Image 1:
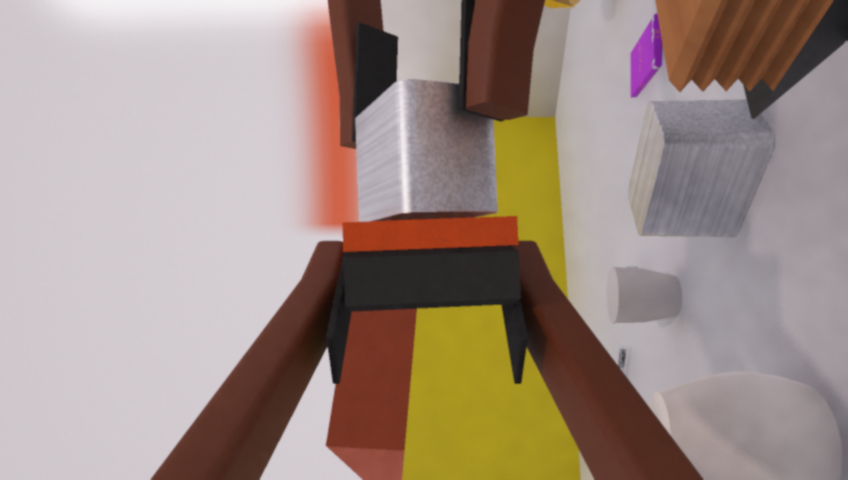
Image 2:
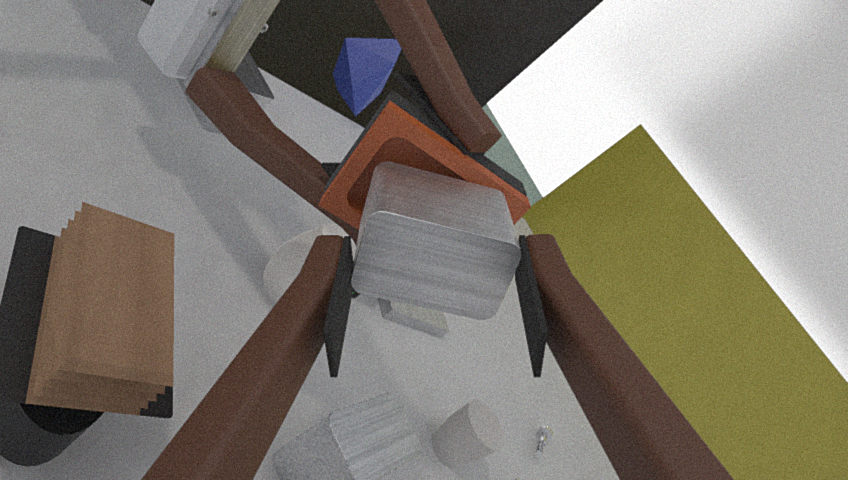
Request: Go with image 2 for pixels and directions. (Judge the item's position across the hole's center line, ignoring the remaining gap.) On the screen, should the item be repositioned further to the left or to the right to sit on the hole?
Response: It should be repositioned further to the left.
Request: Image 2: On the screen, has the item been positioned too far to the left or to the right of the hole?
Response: It has been positioned too far to the right.
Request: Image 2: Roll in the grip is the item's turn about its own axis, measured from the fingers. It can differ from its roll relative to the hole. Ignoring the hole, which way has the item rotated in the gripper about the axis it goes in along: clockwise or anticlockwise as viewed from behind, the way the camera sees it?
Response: clockwise
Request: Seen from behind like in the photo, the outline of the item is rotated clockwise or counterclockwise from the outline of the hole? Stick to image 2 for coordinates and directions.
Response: counterclockwise
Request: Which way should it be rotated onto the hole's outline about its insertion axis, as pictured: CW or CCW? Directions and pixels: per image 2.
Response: CW
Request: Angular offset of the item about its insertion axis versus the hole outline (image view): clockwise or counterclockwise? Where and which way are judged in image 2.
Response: counterclockwise
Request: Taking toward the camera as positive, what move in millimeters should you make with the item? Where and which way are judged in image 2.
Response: 1.9 mm
